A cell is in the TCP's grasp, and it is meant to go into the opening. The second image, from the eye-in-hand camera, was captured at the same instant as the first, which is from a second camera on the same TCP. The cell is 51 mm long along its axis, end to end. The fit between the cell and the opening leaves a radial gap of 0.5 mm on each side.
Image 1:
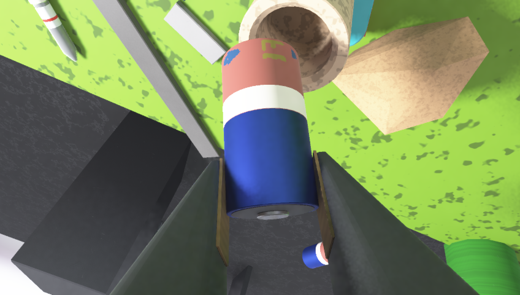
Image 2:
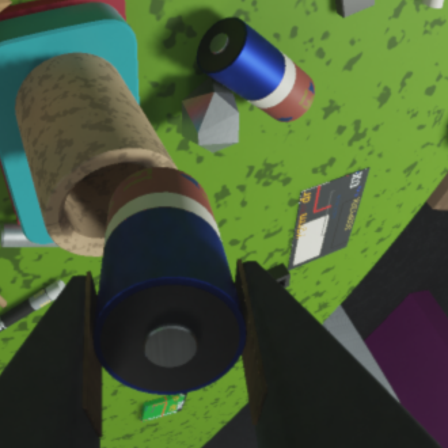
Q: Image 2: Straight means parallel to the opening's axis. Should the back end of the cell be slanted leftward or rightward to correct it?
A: It should be slanted rightward.

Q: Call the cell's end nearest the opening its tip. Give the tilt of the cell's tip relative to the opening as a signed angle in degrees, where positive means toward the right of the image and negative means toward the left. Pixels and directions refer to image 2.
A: +10.5°

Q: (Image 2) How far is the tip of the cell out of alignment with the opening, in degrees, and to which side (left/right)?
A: 10.5 degrees, right

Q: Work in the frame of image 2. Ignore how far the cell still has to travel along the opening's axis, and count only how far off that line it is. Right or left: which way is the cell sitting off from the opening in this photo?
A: right

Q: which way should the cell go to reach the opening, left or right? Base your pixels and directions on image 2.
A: left

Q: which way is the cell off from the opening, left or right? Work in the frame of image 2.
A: right

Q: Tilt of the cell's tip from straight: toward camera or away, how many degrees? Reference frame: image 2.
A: Away, 25.9°
